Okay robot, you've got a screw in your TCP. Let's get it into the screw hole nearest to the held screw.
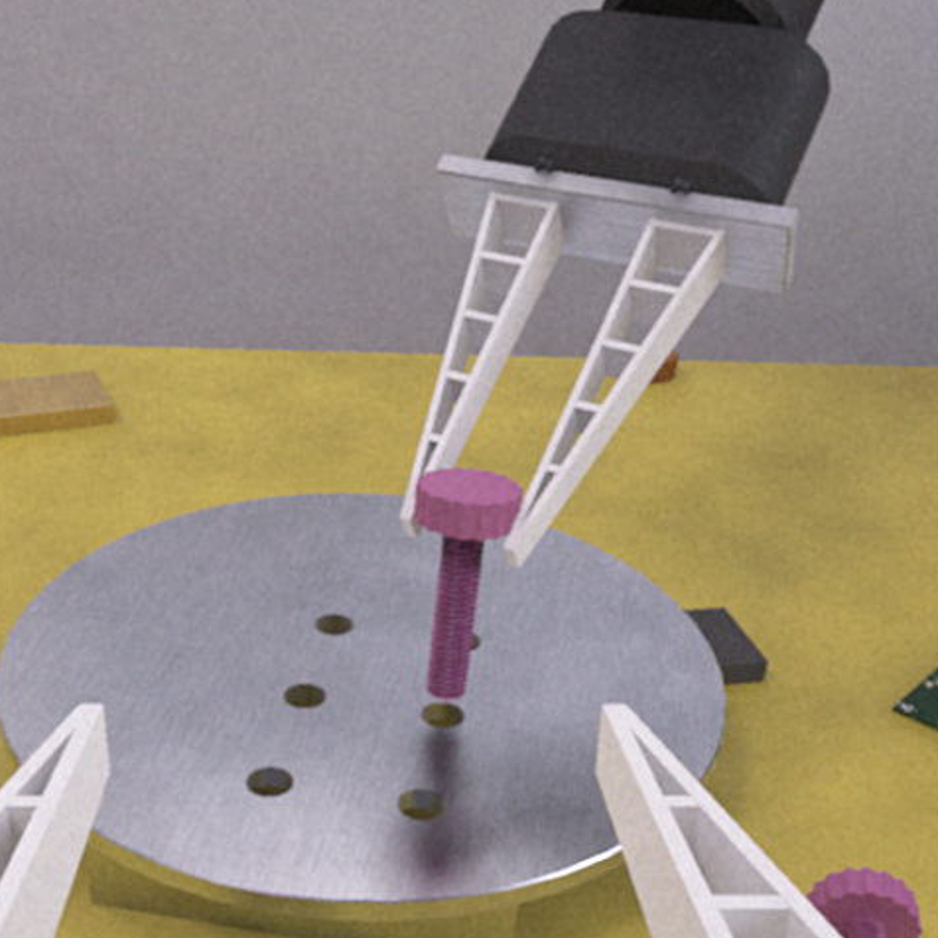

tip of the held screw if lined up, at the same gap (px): (444, 690)
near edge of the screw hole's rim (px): (441, 728)
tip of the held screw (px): (445, 691)
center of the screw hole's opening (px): (442, 715)
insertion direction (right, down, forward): [-0.03, 0.82, 0.58]
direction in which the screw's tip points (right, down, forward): [-0.07, 0.87, 0.50]
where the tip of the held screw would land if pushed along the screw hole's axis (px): (443, 715)
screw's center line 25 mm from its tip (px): (456, 598)
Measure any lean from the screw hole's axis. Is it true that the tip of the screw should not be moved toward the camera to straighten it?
Yes
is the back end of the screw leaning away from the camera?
yes
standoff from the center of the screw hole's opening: 7 mm
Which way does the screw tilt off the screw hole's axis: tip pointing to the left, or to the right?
left
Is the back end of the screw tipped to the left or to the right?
right
